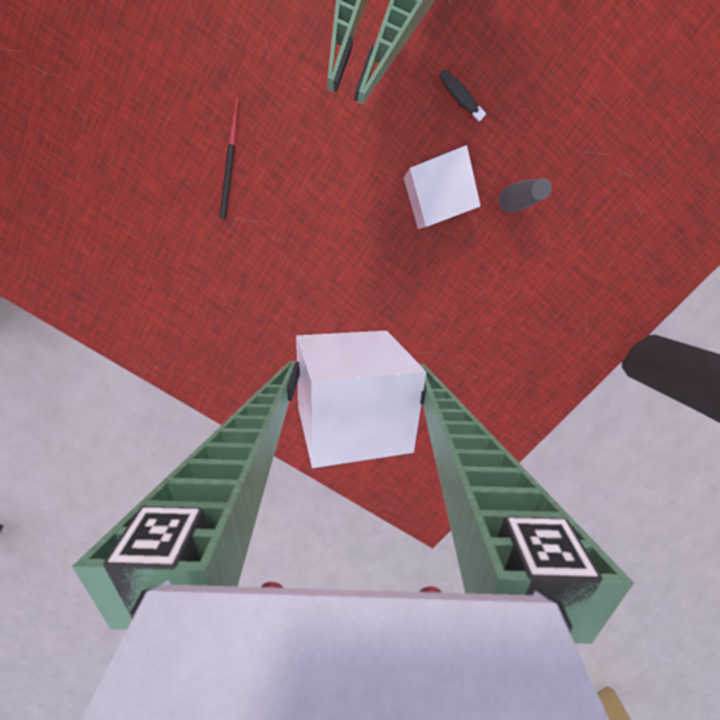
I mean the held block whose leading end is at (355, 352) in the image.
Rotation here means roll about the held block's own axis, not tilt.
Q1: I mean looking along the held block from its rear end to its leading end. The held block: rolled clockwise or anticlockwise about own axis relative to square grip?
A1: clockwise
